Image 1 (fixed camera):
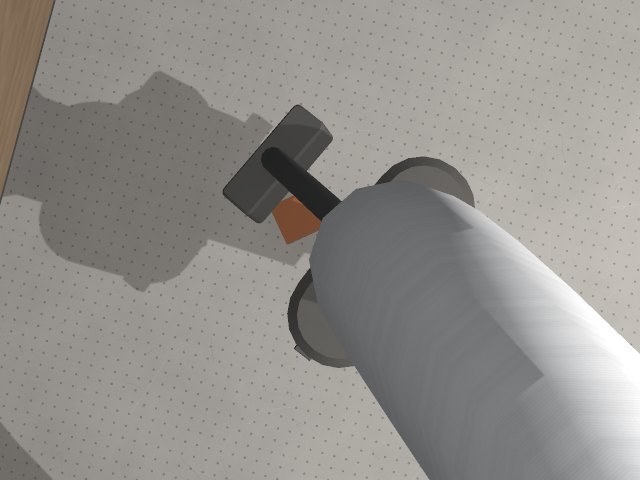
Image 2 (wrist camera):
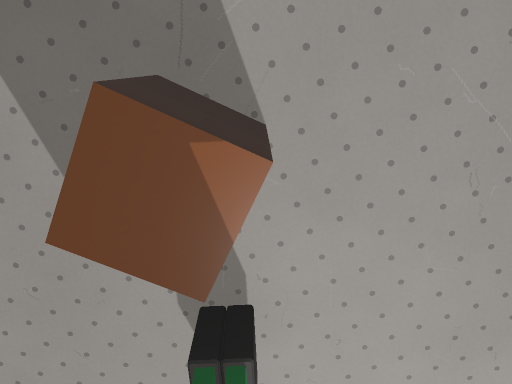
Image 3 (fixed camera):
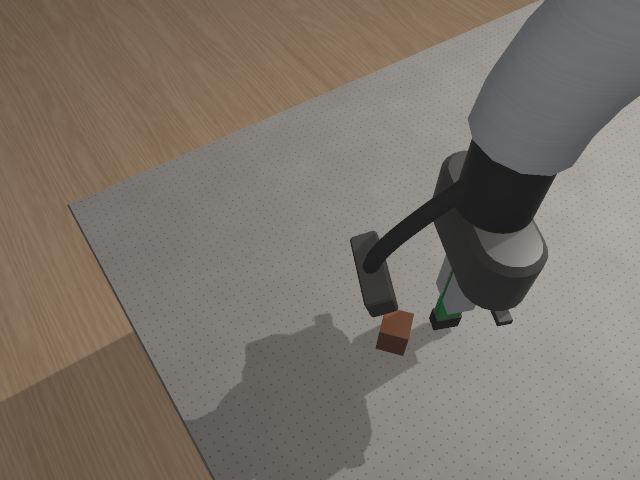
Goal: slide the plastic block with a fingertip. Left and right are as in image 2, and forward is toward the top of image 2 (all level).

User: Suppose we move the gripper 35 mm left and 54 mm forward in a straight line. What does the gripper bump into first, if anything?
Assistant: The plastic block
